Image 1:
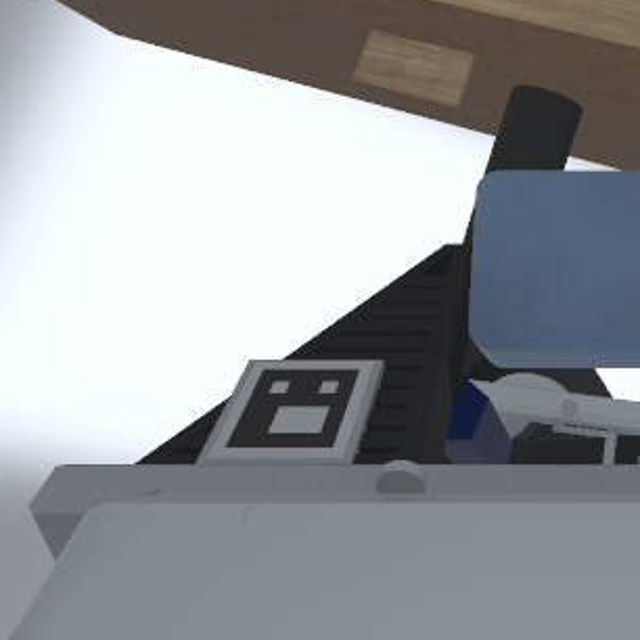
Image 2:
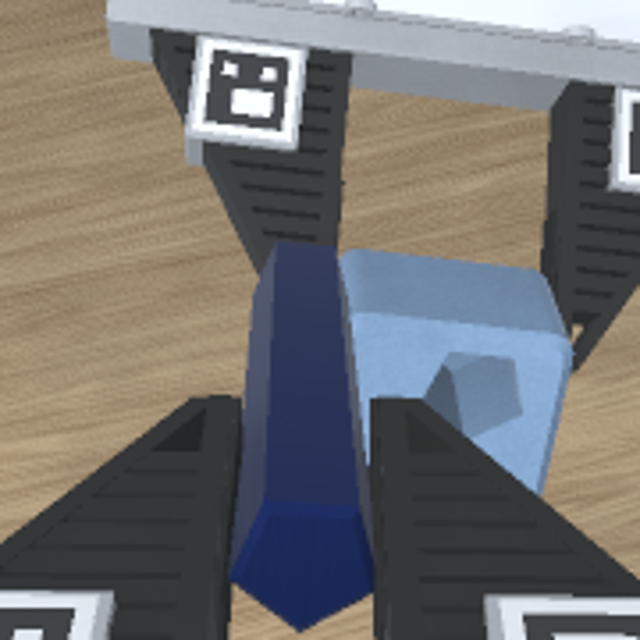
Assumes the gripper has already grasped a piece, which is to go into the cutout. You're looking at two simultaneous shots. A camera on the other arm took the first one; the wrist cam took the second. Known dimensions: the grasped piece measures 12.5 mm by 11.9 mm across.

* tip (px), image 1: (452, 407)
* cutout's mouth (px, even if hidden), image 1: (598, 312)
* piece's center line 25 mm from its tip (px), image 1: (470, 431)
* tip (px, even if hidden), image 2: (302, 280)
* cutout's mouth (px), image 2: (474, 394)
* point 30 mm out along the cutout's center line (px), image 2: (501, 521)
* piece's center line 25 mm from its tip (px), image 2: (303, 352)
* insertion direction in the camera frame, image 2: [0.00, -0.38, 0.93]
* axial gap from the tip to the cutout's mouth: 4 mm
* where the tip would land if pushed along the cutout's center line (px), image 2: (302, 268)
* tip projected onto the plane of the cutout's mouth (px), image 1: (448, 405)
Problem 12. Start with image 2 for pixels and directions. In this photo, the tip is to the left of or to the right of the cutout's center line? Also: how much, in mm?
left, 21 mm
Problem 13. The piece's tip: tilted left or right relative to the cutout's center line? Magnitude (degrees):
left, 2 degrees
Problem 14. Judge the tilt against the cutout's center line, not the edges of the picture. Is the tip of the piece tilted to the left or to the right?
The tip is tilted to the left.
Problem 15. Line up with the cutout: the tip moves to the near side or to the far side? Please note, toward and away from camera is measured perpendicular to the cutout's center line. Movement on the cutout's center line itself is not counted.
far side
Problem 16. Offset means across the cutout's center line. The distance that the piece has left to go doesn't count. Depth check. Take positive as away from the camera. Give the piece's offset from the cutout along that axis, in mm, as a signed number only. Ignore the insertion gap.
-22
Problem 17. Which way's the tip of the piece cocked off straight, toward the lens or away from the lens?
Away
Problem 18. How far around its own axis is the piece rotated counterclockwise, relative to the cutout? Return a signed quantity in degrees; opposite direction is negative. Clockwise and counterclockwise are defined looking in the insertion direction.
2
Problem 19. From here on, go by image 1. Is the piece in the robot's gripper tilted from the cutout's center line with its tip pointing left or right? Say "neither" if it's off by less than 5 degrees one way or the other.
neither
